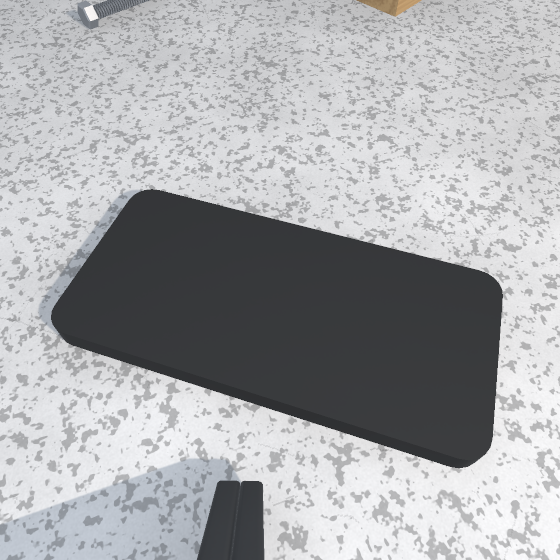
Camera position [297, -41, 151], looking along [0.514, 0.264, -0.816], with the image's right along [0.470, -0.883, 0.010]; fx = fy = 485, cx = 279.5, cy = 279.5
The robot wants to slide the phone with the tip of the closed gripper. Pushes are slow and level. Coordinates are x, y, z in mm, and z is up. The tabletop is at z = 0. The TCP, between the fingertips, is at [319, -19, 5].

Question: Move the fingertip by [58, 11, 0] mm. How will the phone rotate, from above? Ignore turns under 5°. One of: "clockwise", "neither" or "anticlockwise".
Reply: anticlockwise

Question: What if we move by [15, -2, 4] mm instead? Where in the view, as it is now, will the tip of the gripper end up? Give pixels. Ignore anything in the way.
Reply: [271, 448]

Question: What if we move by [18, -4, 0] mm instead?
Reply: [282, 446]

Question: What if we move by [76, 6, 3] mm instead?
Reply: [333, 286]

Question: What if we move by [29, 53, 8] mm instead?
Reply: [145, 324]

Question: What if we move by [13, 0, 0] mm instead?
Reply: [262, 454]
